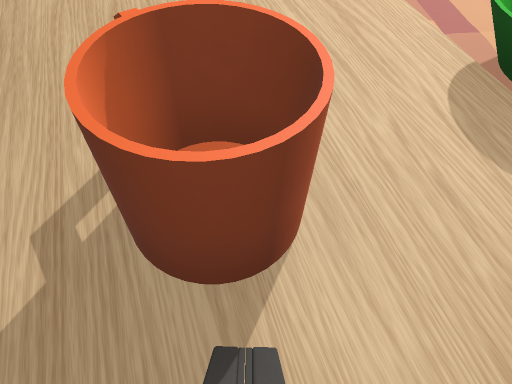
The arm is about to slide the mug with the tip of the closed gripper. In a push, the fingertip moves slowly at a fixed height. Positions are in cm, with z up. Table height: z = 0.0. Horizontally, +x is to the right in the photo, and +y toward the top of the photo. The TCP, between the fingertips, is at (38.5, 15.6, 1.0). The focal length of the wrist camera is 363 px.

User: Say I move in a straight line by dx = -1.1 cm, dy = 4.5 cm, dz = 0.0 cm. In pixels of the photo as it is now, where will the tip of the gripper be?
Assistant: (221, 248)

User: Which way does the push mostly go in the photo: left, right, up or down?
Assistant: up

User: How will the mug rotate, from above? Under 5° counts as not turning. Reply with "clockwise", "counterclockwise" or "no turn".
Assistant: no turn

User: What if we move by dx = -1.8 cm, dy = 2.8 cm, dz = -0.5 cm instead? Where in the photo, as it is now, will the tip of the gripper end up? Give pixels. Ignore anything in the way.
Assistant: (201, 290)
